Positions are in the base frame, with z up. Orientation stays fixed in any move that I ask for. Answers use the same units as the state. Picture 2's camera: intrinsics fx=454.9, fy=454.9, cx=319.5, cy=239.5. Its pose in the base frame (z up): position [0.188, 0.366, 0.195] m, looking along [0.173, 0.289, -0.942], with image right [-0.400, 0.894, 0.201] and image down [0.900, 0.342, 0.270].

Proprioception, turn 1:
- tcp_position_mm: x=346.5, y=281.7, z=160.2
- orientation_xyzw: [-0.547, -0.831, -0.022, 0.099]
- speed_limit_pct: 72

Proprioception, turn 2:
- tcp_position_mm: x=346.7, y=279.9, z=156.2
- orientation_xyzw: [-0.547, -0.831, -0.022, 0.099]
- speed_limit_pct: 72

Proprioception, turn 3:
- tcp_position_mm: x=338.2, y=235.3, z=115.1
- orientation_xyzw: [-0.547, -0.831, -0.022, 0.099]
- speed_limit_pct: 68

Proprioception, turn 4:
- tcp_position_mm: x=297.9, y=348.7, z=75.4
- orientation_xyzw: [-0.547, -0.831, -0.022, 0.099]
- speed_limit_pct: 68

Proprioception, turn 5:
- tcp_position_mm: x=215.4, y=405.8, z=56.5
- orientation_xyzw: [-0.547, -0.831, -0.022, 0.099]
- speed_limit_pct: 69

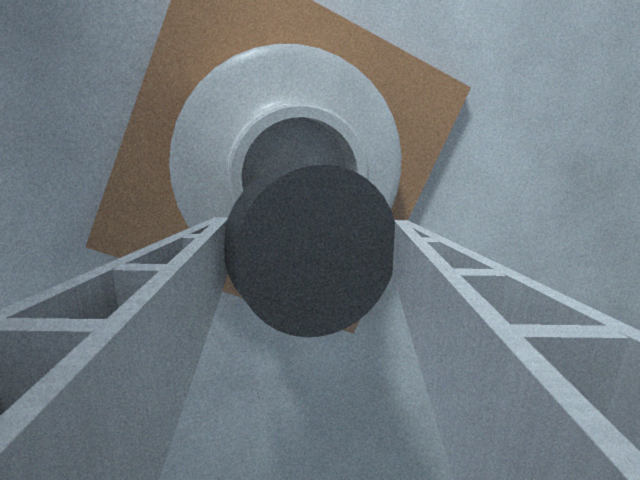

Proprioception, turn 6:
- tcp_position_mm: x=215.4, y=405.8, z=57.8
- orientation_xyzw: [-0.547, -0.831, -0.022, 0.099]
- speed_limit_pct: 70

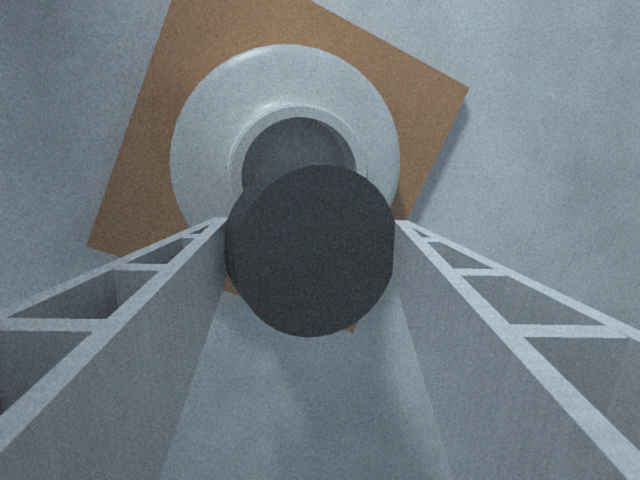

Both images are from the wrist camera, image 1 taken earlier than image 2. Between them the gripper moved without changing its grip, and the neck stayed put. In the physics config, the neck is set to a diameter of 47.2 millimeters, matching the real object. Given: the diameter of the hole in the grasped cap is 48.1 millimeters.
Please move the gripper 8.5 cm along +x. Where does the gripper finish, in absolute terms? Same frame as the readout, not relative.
x=300.4, y=405.8, z=57.8
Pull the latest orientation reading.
[-0.547, -0.831, -0.022, 0.099]
